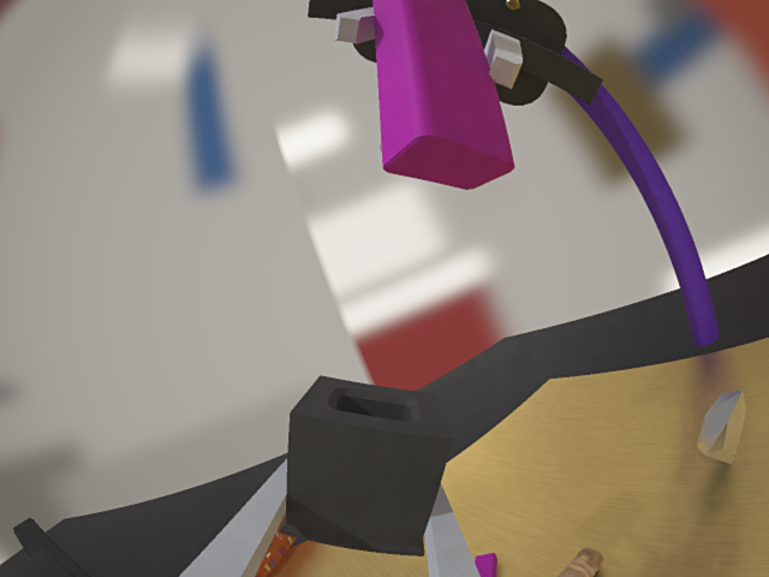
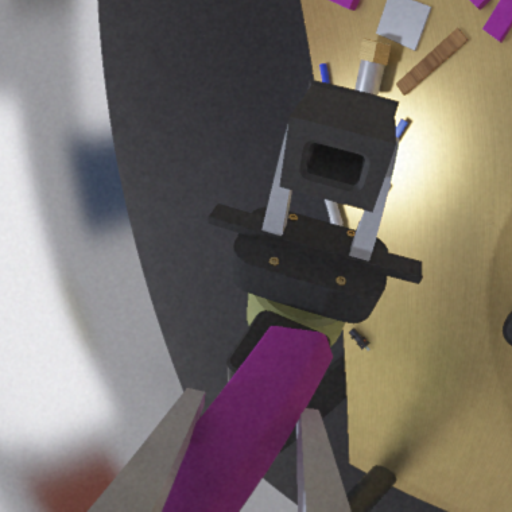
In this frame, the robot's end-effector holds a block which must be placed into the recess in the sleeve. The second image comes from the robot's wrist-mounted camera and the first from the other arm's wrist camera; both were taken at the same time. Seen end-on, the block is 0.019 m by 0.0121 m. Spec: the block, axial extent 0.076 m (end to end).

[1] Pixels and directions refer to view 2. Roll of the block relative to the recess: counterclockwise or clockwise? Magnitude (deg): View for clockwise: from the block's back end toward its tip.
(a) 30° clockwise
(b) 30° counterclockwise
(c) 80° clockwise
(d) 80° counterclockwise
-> b
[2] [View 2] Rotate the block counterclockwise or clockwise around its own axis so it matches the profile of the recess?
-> Clockwise
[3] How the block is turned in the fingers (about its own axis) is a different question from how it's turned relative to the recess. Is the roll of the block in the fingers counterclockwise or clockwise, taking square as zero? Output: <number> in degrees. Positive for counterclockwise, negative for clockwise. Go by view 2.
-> 28
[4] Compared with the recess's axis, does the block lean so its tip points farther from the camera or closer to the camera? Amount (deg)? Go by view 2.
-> Farther, 5°
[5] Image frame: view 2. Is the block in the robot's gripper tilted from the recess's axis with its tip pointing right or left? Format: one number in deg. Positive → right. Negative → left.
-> 12
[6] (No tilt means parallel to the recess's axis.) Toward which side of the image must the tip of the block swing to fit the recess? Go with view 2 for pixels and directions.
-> Left
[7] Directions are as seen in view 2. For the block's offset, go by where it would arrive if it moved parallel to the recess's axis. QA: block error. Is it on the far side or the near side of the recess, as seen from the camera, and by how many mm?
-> Far side, 30 mm
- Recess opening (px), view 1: (375, 403)
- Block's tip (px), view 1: (451, 168)
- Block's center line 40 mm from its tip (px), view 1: (423, 14)
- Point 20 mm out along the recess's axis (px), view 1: (387, 327)
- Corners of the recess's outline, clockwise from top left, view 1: (341, 388), (411, 399), (414, 419), (332, 406)
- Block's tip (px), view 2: (301, 342)
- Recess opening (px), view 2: (333, 166)
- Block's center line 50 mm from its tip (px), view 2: (202, 483)
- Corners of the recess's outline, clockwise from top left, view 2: (309, 143), (366, 158), (357, 189), (303, 174)
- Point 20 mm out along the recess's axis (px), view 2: (323, 200)
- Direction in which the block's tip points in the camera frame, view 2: [0.49, -0.42, 0.77]
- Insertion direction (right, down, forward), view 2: [0.31, -0.55, 0.78]
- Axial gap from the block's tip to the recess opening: 50 mm
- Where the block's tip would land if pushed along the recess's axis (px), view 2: (332, 234)
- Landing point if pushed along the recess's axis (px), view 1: (400, 474)
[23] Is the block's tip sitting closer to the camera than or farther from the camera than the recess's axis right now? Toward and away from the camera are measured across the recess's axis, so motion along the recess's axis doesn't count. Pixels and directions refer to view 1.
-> Closer
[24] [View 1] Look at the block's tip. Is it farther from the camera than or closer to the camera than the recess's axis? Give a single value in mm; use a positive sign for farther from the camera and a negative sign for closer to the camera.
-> -30
